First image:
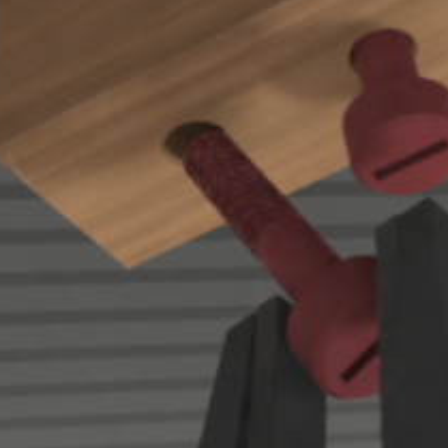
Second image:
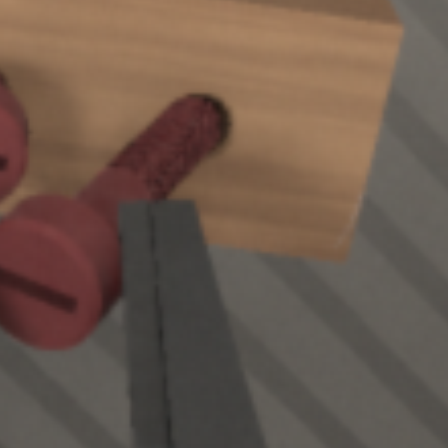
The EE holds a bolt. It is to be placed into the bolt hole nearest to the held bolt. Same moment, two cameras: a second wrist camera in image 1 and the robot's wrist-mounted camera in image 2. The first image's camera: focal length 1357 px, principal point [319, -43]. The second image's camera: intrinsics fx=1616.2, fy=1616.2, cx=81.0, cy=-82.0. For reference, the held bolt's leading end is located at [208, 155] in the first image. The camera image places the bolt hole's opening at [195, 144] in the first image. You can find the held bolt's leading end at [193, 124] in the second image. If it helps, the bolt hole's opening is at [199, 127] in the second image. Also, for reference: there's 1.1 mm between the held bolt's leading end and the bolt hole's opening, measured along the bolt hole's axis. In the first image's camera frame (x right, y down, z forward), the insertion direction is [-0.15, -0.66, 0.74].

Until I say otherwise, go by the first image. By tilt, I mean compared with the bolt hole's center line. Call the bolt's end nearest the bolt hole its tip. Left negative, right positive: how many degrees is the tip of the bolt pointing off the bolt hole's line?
-21°
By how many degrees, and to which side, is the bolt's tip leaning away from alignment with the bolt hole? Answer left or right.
21 degrees, left
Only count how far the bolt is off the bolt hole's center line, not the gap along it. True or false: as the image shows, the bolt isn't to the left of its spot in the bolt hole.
True
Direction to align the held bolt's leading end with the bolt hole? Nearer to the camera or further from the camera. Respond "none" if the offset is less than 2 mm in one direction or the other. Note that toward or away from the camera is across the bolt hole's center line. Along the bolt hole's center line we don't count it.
none
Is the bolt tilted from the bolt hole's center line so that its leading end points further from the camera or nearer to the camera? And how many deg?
16 deg further
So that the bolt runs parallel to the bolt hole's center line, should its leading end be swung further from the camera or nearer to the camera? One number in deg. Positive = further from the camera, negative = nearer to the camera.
-16
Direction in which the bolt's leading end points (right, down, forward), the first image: [-0.48, -0.36, 0.80]
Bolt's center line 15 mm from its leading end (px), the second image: [115, 203]
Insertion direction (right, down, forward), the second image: [-0.01, -0.31, 0.95]
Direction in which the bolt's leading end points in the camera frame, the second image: [0.43, -0.27, 0.86]
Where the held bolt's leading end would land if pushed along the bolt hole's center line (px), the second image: [192, 117]
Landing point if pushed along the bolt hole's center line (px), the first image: [206, 145]
